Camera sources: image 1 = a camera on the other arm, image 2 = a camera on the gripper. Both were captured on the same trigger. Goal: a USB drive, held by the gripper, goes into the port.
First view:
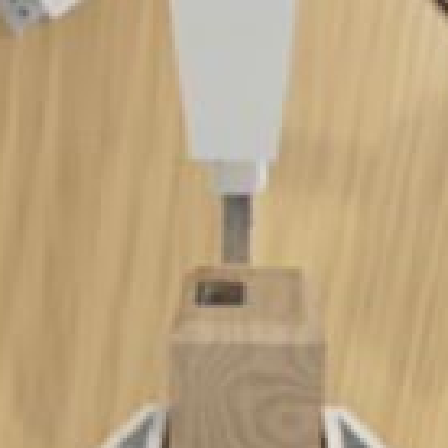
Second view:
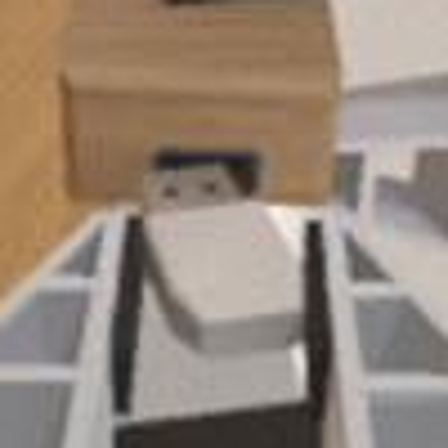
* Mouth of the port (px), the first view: [220, 293]
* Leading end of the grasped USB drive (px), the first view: [237, 246]
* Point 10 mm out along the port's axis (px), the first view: [221, 226]
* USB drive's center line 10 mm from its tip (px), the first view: [238, 183]
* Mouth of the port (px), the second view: [206, 172]
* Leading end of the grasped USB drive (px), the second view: [178, 182]
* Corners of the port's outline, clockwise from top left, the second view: [160, 155], [253, 156], [252, 189], [160, 188]
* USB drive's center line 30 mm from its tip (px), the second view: [244, 317]
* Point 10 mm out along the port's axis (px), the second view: [206, 213]
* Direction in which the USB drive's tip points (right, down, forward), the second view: [-0.25, -0.60, 0.76]
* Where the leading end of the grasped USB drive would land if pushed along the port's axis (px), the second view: [179, 157]
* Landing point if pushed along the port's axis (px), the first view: [236, 287]

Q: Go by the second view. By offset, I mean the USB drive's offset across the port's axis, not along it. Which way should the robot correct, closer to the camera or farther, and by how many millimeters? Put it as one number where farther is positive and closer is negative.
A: +2.3 mm

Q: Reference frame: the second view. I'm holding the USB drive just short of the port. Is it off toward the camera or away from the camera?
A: It's off toward the camera.

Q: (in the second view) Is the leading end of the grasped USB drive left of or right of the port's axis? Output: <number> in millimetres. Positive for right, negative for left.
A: -3.8

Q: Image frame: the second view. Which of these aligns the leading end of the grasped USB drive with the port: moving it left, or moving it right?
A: Right

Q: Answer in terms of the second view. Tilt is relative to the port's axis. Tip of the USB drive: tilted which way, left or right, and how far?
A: 16° to the left

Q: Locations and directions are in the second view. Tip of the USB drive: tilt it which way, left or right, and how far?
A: 16° to the right

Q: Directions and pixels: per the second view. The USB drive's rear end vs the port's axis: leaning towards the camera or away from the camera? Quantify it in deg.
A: Towards, 1°

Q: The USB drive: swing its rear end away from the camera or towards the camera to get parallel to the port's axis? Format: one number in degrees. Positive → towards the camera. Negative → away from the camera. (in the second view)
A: -1

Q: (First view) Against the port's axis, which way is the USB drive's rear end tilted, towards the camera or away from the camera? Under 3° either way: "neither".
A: Towards

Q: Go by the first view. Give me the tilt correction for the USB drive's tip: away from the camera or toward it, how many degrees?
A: Toward the camera, 16°
